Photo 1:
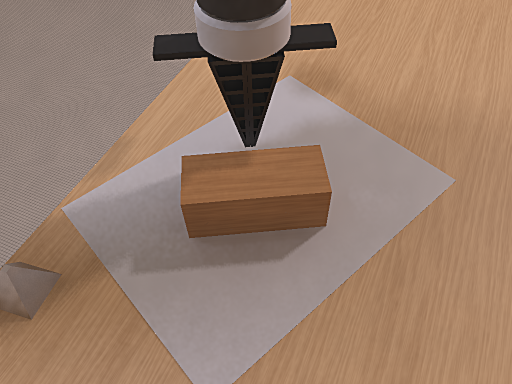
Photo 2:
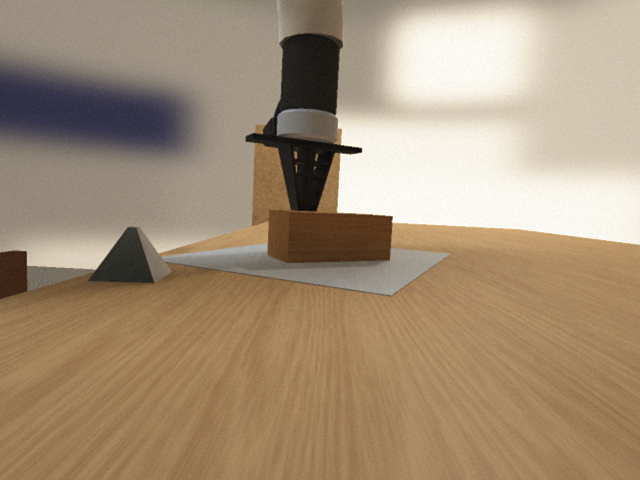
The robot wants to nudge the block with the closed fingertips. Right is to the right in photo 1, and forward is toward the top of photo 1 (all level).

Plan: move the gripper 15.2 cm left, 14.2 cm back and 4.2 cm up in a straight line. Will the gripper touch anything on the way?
Yes.
